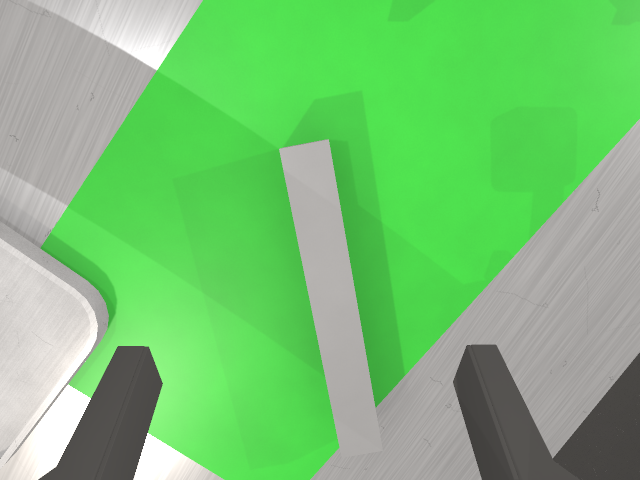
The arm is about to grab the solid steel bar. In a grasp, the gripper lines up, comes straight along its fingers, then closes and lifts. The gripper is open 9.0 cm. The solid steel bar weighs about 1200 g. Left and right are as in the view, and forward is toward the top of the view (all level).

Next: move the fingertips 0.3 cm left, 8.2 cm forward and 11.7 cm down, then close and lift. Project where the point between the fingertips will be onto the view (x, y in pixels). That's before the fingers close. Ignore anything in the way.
[303, 104]

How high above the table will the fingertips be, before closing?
2.5 cm

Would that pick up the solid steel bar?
No.
